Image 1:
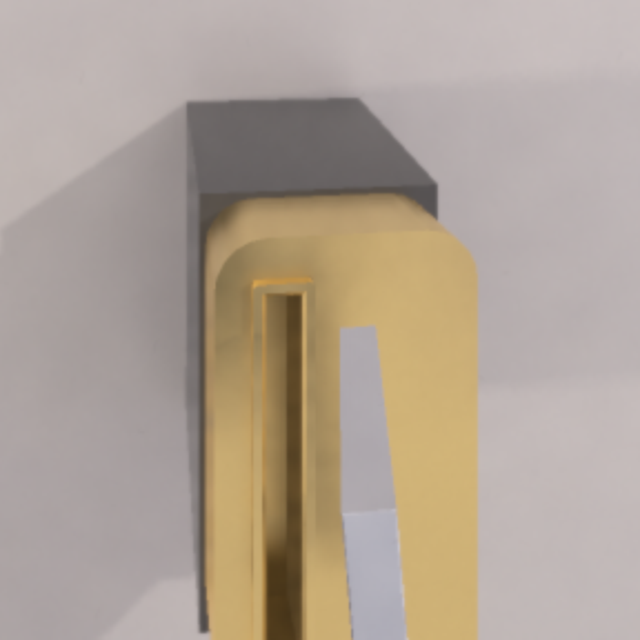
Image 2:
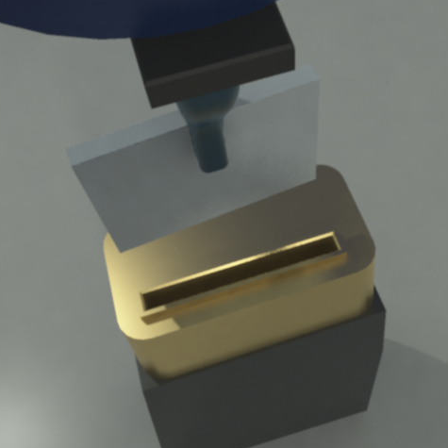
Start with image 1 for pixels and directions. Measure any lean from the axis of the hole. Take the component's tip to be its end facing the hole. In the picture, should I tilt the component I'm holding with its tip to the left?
Yes

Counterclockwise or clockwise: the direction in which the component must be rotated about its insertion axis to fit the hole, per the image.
clockwise

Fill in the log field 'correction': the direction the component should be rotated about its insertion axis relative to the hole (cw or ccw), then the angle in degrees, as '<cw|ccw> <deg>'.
cw 5

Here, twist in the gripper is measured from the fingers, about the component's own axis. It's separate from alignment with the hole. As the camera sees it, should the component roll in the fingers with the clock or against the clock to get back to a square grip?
with the clock

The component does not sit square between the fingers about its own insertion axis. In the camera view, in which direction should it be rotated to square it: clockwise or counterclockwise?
Clockwise

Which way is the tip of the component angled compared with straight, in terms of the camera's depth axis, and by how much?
Away from the camera, 3°

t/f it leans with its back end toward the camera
true

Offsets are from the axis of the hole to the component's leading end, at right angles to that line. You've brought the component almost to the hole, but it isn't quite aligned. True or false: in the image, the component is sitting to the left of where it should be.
False
